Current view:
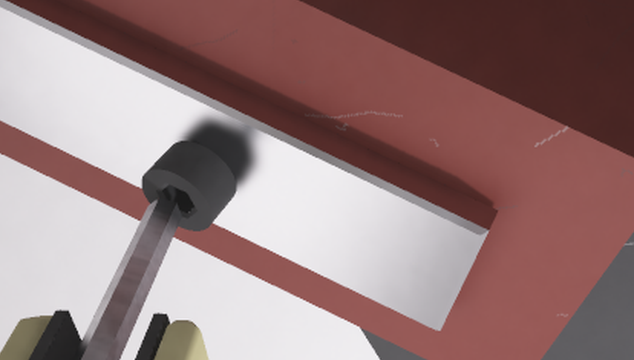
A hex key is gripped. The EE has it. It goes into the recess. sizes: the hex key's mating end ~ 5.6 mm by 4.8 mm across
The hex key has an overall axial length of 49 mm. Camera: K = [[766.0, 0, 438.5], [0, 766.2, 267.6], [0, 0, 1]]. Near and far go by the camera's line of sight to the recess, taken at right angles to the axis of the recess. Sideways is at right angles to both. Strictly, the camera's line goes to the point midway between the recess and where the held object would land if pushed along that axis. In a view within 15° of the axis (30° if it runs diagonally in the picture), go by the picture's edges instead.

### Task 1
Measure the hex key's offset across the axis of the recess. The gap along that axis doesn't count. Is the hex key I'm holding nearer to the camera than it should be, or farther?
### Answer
It's farther than it should be.
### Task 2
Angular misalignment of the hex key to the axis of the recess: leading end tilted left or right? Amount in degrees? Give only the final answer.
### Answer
Left, 11 degrees
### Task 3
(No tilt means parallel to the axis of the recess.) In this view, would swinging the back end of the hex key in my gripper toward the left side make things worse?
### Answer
No
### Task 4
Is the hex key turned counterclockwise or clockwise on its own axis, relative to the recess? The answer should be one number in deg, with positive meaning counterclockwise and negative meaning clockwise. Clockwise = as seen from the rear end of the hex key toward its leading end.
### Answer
-7
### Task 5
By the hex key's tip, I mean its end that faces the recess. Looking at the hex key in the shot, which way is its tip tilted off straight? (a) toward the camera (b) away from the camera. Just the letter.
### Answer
b
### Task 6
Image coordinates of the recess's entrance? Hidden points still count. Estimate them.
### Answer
(176,201)
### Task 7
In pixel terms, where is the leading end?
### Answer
(166,209)
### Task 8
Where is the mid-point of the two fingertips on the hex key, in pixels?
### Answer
(121,335)
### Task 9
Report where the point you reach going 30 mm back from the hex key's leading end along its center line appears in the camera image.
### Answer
(103,343)
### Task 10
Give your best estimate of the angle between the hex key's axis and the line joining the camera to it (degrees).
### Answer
43 degrees
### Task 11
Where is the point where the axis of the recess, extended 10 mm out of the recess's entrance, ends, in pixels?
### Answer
(140,241)
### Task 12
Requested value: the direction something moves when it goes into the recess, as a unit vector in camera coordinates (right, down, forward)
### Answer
[0.35, -0.69, 0.63]
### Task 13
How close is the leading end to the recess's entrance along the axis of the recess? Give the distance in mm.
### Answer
0.9 mm
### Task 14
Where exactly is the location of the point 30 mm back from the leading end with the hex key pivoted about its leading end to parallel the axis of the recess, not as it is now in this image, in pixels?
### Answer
(44,345)
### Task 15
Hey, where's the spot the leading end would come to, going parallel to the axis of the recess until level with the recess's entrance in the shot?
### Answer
(169,206)
